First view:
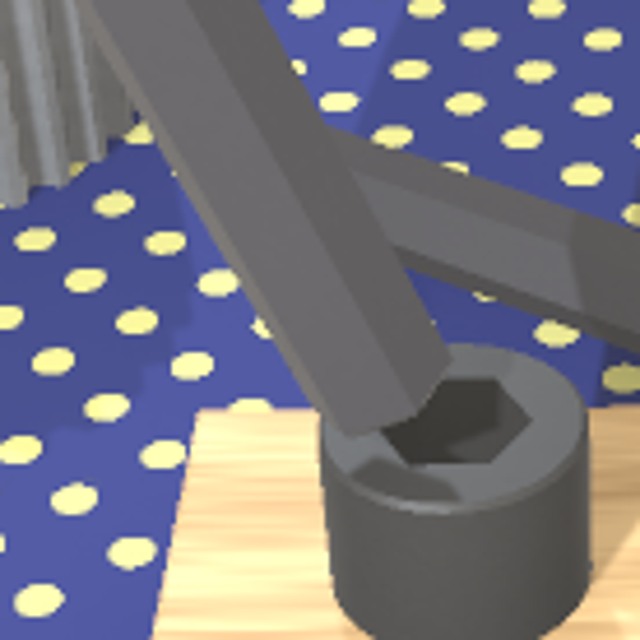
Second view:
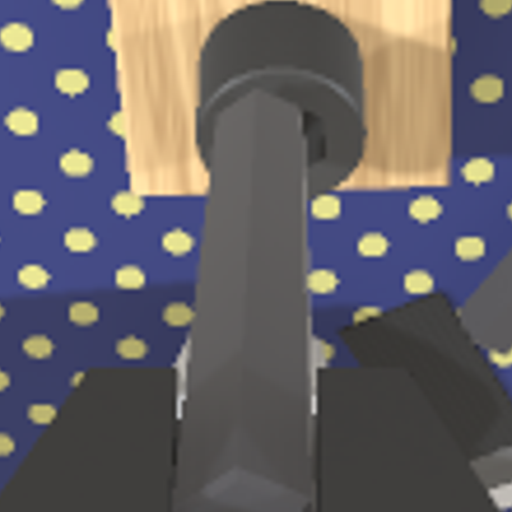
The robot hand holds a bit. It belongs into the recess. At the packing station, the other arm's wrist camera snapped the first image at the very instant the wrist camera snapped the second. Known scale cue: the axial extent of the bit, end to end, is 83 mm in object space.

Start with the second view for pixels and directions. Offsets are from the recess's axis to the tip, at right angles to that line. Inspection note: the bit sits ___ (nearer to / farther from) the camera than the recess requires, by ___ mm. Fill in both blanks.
Nearer to, 3 mm
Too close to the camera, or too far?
Too close.
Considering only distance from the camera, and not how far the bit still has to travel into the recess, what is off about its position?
It is too close to the camera
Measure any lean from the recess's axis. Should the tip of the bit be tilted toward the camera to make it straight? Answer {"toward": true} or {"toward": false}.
{"toward": true}
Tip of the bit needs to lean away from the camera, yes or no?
No
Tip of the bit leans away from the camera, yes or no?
Yes
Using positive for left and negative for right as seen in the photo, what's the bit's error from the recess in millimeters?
+2 mm
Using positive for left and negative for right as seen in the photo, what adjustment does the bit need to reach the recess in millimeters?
-2 mm
